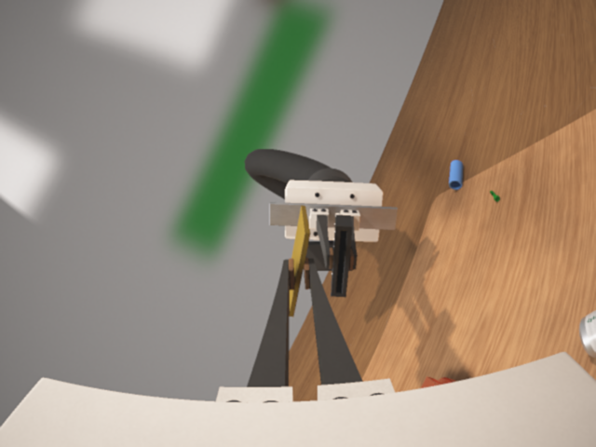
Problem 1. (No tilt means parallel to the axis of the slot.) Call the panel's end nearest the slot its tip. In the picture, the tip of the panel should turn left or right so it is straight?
right
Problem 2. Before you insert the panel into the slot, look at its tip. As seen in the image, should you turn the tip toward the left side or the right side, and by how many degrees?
The right side, 7 degrees
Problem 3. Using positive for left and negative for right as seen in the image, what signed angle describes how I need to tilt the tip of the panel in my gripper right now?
-7°
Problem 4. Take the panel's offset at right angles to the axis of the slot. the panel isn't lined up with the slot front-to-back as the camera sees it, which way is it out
forward, toward the camera
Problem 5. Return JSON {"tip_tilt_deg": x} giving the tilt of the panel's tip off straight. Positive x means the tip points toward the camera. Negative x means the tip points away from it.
{"tip_tilt_deg": -4}
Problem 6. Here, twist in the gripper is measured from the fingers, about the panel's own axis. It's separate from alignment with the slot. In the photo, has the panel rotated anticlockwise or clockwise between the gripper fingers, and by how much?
It has rotated 13° clockwise between the fingers.
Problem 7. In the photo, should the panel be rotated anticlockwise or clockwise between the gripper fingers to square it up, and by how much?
It should be rotated 13° anticlockwise between the fingers.
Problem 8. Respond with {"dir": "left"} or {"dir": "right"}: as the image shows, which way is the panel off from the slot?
{"dir": "left"}
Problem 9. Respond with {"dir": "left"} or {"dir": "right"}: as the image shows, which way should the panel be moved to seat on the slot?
{"dir": "right"}
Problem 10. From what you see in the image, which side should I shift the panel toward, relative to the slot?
The right
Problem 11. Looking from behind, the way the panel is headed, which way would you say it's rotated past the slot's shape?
Clockwise.
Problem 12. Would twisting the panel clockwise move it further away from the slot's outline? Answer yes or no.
Yes
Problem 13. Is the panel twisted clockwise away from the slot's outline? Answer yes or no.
Yes
